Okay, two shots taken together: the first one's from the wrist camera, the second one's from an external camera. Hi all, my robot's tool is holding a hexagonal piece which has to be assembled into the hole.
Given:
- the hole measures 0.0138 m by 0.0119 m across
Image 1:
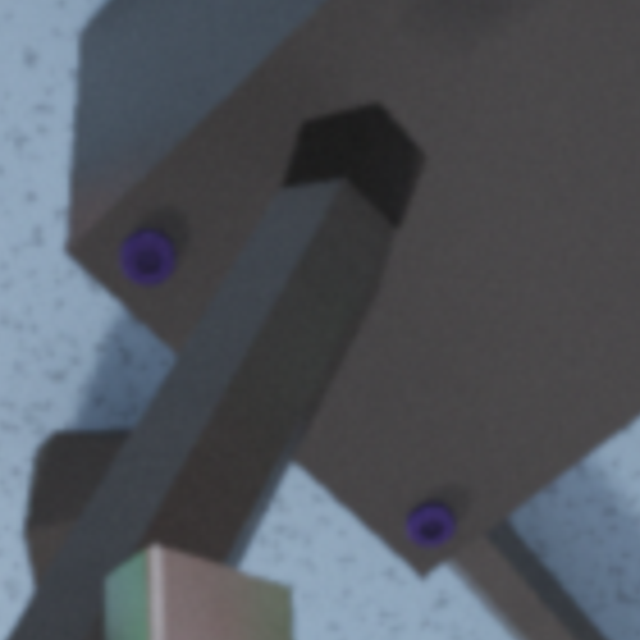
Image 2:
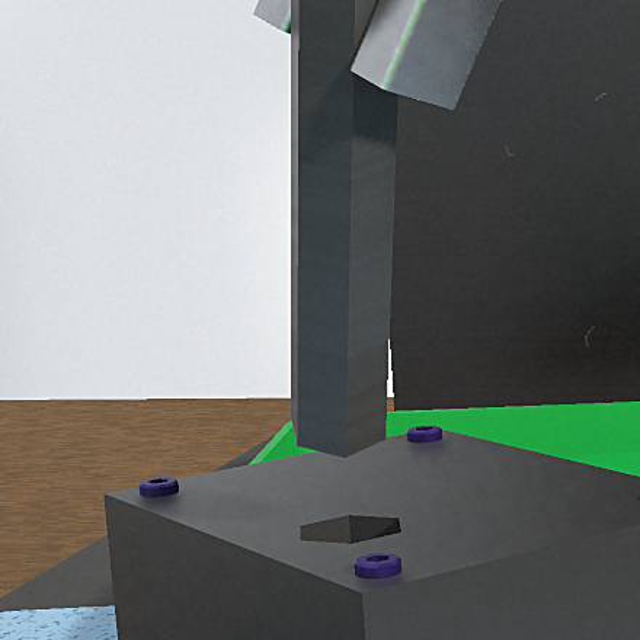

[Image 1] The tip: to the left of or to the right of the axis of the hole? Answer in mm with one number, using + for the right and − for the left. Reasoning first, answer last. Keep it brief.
Tip at (330,239), hole at (352,175)
Gap along the axis ≈ 13.1 mm
Pushed straight in, it lands at (315,178)
Its miss has a component of 36.6 px to the left
Scale that way ≈ 11.19 px/mm
Offset = 36.6 / 11.19 = 3.3 mm
Answer: -3.3
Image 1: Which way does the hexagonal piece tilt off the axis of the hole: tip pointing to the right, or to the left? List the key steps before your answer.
Tip at (330,239)
30 mm back along its center line: (204,466)
If it were straight, that would be at (374,421)
The difference has a component of 178.4 px to the left
At about 14.11 px/mm, that's 178.4 / 14.11 = 12.6 mm
Its rear end leans asin(12.6 / 30) = 25° that way, so its tip points to the right
Answer: Right
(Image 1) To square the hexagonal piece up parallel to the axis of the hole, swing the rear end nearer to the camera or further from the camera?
Nearer
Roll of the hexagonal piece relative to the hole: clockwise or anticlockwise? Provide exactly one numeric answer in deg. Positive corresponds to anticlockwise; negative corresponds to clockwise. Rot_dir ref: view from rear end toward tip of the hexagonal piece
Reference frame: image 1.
6
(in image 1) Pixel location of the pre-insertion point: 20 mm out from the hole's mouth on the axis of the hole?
(380,272)
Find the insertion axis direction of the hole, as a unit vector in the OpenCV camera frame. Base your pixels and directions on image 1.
[-0.05, -0.64, 0.77]
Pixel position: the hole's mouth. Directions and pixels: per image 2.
(350,529)
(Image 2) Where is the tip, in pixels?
(338,427)
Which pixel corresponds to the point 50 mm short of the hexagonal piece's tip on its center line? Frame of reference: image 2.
(345,29)
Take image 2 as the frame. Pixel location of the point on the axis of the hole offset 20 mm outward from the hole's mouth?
(338,363)
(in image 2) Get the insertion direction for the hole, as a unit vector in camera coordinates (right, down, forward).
[0.06, 0.98, 0.18]
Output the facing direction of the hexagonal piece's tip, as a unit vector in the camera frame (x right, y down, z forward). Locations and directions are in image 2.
[-0.05, 0.82, 0.57]
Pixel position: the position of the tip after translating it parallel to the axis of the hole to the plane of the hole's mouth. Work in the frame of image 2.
(346,536)
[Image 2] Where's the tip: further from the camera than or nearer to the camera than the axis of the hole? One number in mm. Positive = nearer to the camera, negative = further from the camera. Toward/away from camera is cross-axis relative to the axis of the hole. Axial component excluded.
3.3
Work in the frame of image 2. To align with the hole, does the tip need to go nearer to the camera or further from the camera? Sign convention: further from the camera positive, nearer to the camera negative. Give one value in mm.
3.3
